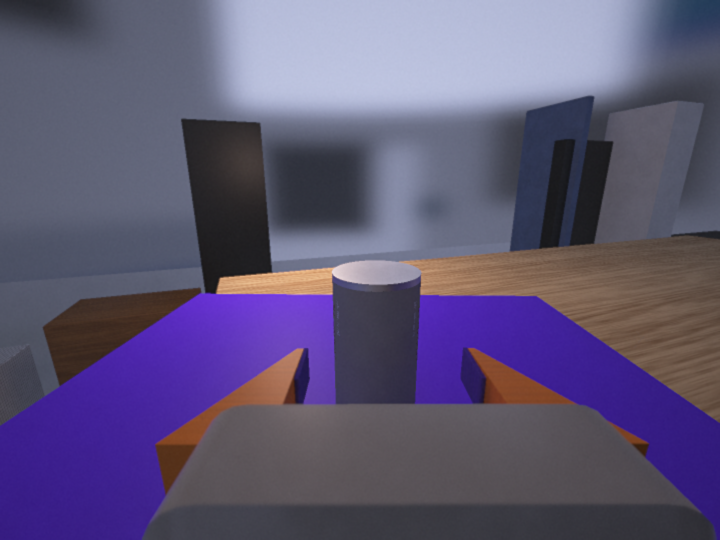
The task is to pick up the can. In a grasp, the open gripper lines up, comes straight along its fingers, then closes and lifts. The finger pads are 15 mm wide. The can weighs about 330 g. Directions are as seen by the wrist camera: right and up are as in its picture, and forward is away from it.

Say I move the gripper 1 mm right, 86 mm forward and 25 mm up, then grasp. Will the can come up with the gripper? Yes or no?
No

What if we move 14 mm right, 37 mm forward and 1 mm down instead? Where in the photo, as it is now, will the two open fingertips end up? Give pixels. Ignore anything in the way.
[345, 345] and [465, 344]

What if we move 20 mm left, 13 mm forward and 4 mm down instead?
[269, 364] and [408, 364]
